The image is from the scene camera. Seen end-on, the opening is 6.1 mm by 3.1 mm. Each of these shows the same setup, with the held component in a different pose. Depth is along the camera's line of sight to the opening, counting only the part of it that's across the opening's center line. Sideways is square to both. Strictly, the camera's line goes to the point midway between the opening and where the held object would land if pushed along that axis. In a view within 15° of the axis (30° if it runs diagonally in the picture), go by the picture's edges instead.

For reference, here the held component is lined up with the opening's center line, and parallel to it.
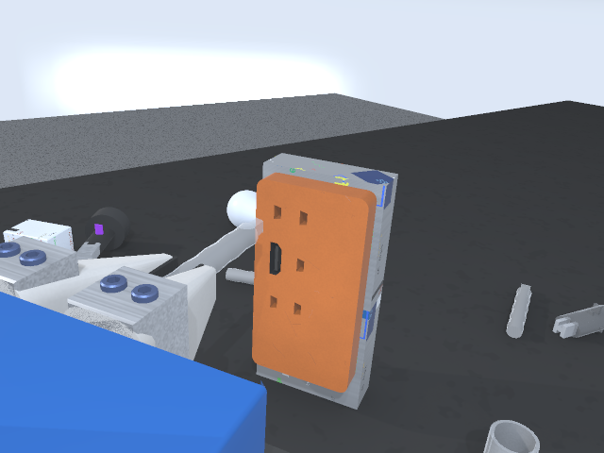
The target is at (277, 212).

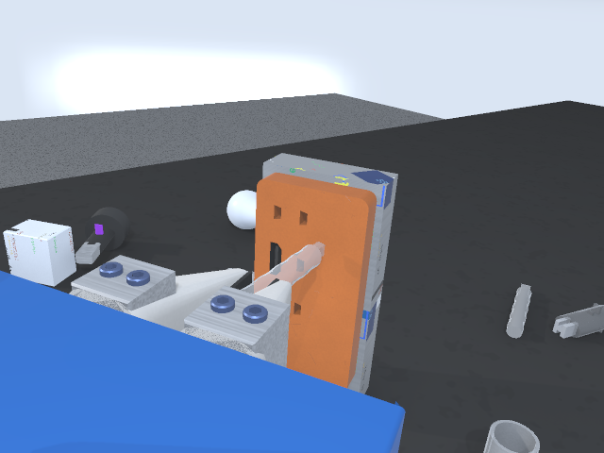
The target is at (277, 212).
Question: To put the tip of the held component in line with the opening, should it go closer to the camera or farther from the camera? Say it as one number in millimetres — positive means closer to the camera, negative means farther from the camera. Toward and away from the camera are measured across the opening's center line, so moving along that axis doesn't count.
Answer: -6
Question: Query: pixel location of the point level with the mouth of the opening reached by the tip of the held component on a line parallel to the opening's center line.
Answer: (324, 245)
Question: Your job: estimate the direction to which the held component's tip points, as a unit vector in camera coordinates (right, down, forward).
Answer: [0.43, -0.25, 0.87]

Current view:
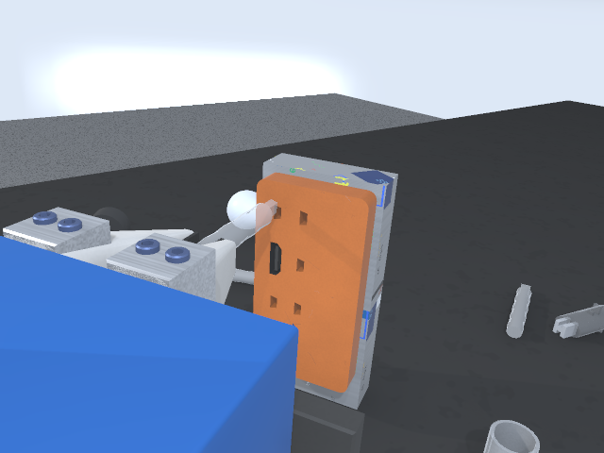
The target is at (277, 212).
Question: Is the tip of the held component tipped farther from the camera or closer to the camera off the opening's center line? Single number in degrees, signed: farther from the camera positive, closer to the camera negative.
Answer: 0
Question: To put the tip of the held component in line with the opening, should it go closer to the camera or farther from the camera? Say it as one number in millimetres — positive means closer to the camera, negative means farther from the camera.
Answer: -3
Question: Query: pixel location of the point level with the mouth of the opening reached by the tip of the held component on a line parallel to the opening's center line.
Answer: (277, 203)
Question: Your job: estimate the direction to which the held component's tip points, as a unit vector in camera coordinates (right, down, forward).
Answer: [0.40, -0.34, 0.85]

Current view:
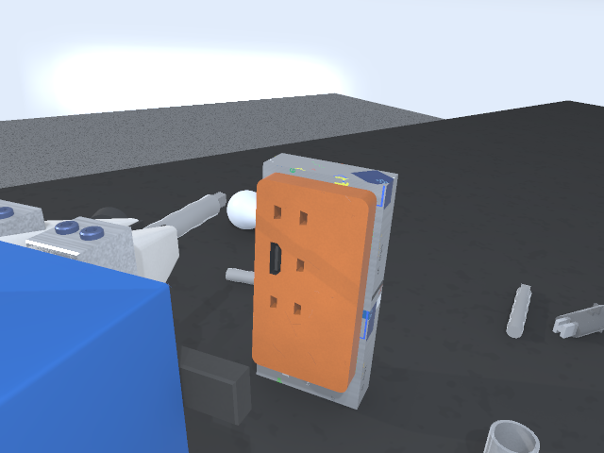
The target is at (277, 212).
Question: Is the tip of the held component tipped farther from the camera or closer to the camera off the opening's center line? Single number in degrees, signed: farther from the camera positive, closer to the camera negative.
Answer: +2
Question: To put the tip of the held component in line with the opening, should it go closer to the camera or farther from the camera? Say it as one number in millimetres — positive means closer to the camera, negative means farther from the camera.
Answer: +17
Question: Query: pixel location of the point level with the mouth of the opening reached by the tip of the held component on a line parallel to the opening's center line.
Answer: (226, 196)
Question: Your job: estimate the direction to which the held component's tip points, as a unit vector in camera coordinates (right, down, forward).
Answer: [0.38, -0.33, 0.86]
